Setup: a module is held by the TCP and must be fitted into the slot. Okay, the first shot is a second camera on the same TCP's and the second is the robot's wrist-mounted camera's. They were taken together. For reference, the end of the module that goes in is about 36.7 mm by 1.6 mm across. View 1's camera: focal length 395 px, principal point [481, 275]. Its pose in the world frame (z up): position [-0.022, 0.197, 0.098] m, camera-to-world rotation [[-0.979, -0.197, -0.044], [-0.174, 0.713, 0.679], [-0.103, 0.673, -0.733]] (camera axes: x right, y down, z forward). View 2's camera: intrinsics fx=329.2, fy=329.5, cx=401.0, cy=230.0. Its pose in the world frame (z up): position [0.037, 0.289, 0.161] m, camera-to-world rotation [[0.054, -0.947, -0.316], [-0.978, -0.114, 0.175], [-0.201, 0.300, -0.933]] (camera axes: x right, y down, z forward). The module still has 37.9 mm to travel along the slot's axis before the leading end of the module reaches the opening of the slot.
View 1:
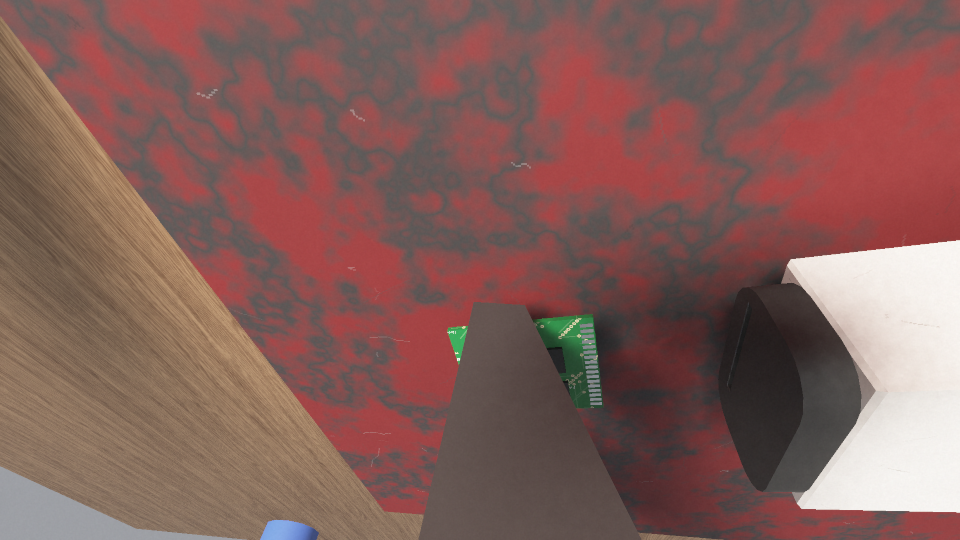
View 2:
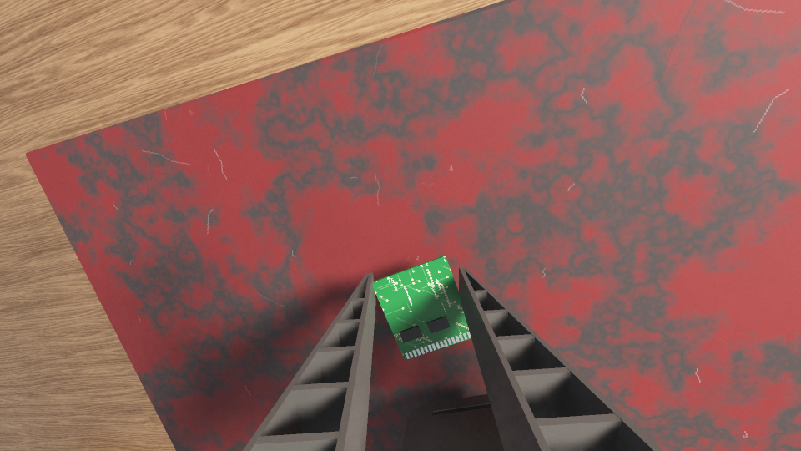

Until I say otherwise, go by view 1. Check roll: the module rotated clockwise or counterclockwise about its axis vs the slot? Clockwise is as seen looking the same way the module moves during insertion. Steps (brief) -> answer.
Across its leading end, its midline runs from [593, 315] to [603, 405]
Matched to the slot, that would run from [594, 324] to [602, 396]
So it's rolled about 12° counterclockwise
So: counterclockwise

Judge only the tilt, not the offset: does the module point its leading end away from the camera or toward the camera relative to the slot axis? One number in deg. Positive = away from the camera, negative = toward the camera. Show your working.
If it were straight, the module would be seen about 89° from end-on
It's seen about 89° from end-on
Its back end leans 89 - 89 = 0°
So: 0

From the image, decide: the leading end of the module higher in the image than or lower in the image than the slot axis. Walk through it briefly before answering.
Leading end at [598, 363], slot at [738, 351]
Gap along the axis ≈ 37.9 mm
Pushed straight in, it lands at [737, 355]
Its miss has a component of 3.7 px down in the image
Scale that way ≈ 3.69 px/mm
Offset = 3.7 / 3.69 = 1.0 mm
So: lower

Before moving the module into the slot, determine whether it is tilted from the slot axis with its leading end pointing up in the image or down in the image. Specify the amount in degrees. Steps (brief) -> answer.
Leading end at [598, 363]
10 mm back along its center line: [565, 366]
If it were straight, that would be at [565, 366]
The difference has a component of 0.0 px down in the image
At about 3.31 px/mm, that's 0.0 / 3.31 = 0.0 mm
Its back end leans asin(0.0 / 10) = 0° that way
So: 0 deg
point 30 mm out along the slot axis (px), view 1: [625, 358]
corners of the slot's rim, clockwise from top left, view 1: [748, 303], [751, 309], [729, 391], [727, 384]
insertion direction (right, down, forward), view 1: [0.96, -0.12, -0.24]
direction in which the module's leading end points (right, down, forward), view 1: [0.96, -0.12, -0.25]
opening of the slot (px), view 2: [466, 408]
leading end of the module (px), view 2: [439, 348]
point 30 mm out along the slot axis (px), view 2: [447, 360]
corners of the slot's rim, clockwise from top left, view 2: [433, 411], [502, 401], [503, 405], [432, 414]
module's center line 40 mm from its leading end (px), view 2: [410, 276]
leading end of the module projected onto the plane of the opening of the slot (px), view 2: [464, 409]
